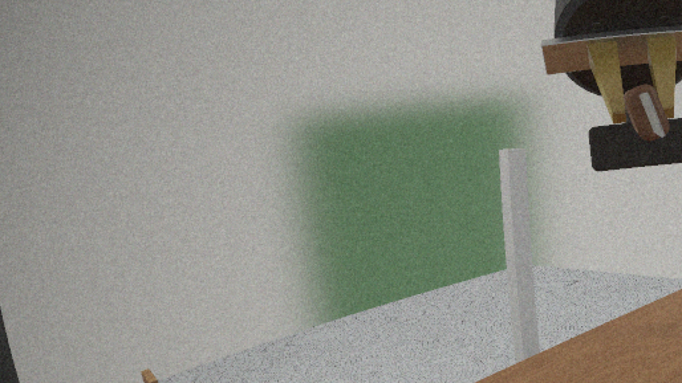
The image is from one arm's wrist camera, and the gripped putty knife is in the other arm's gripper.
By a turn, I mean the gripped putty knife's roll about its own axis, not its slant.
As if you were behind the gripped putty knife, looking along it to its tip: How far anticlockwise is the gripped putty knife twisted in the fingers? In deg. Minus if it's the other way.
-16
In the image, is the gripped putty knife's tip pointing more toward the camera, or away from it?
Toward
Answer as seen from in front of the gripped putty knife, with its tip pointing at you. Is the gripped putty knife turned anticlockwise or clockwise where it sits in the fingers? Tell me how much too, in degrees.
Anticlockwise, 16°
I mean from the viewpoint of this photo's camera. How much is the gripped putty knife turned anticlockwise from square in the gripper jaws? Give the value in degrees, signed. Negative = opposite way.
16
